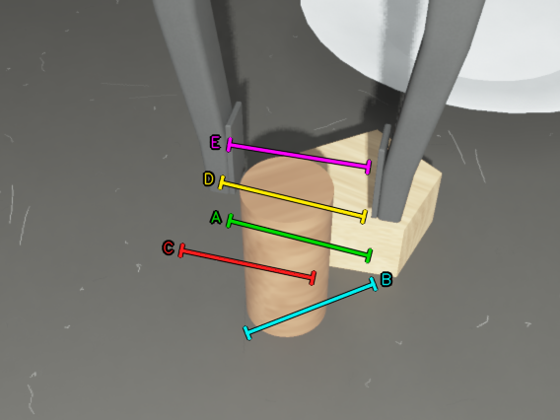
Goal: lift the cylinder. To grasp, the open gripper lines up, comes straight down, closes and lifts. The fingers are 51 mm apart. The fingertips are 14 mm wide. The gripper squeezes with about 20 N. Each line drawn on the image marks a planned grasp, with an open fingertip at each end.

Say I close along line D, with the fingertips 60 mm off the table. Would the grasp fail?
No
